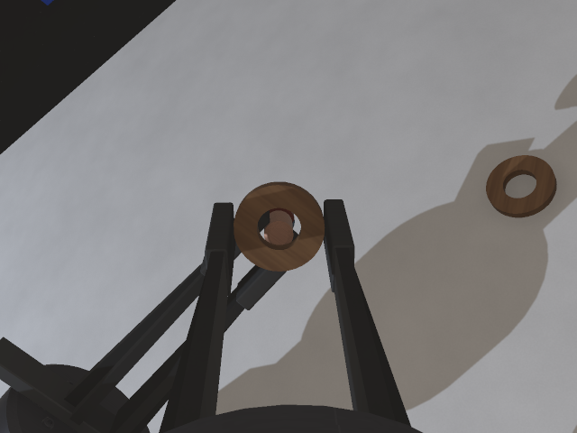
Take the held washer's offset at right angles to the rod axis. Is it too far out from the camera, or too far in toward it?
Too far in toward the camera, 6 mm.
